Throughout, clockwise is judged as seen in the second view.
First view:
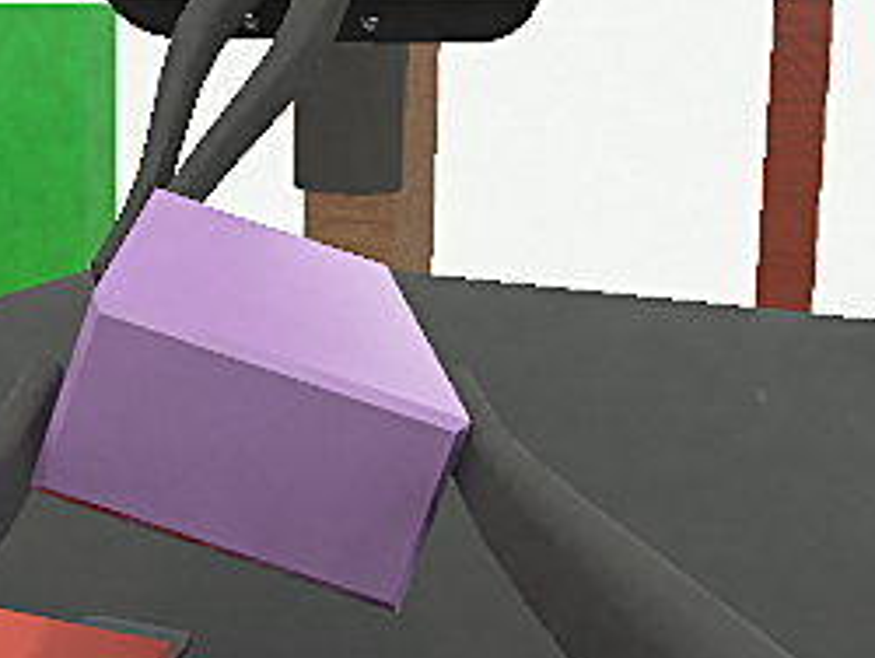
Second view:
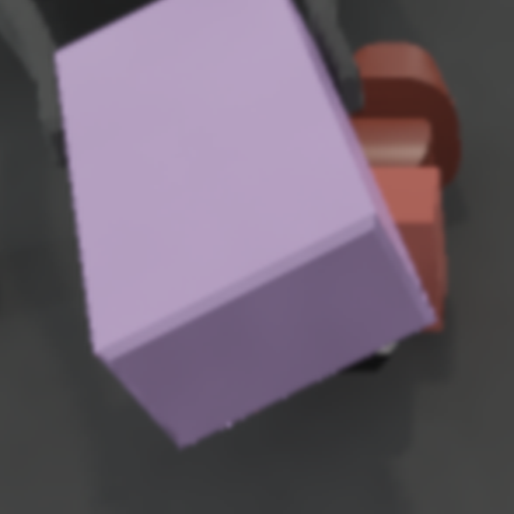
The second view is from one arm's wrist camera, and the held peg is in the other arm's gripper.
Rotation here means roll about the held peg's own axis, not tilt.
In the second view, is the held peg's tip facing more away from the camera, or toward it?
toward

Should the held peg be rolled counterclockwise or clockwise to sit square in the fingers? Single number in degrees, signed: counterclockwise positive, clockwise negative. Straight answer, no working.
-18
